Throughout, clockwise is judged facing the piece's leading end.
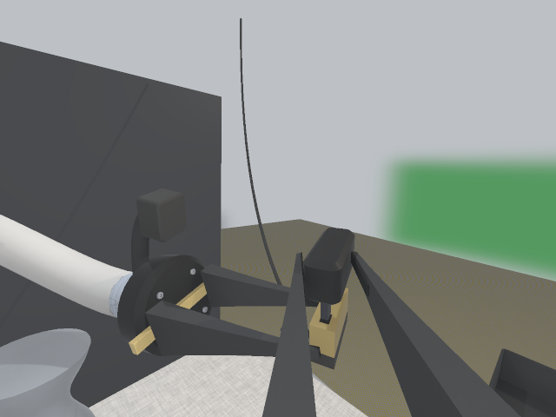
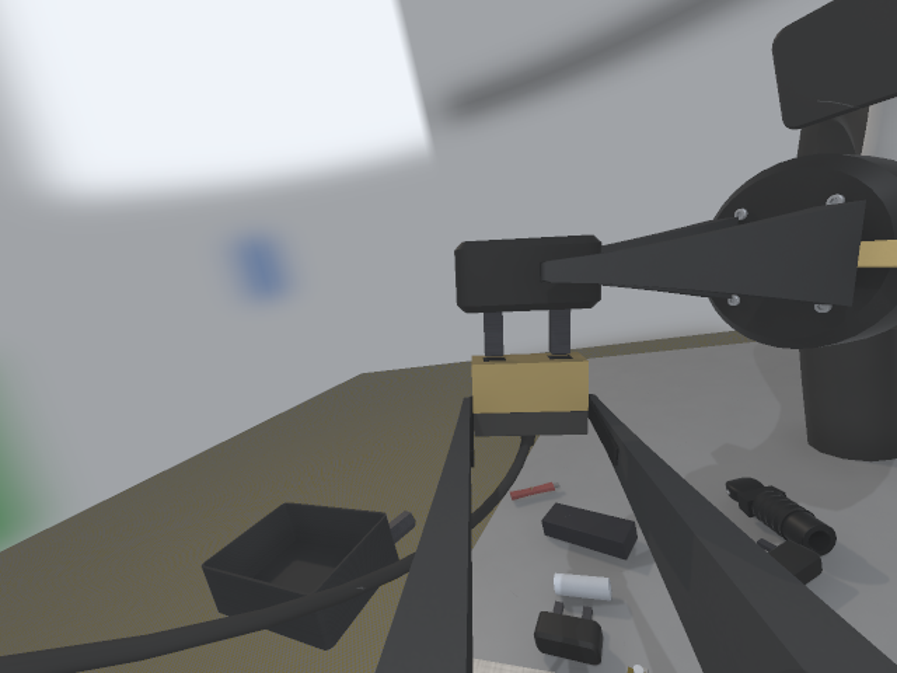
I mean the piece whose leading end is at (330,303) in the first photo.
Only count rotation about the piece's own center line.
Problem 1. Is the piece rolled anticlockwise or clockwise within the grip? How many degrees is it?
22.6° anticlockwise
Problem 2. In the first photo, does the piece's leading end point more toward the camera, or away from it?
Away
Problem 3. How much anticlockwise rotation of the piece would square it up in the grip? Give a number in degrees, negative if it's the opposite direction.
-22.6
